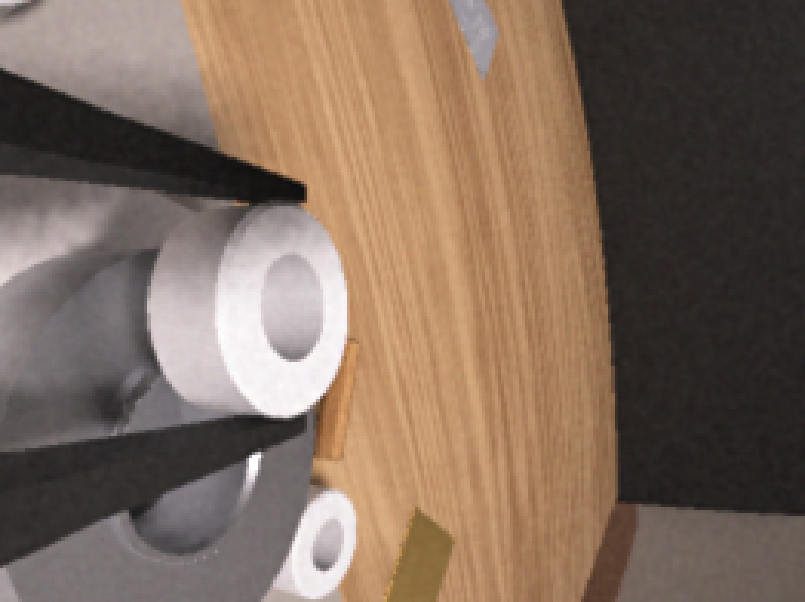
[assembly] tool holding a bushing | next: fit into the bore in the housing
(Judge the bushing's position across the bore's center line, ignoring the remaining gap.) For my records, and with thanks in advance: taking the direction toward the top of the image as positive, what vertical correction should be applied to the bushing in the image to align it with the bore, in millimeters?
-31.1 mm

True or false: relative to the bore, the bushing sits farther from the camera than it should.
False

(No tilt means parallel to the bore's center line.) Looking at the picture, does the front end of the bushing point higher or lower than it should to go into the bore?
lower

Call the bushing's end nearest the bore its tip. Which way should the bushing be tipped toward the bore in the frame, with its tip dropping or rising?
rising

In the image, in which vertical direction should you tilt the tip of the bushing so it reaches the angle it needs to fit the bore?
Up
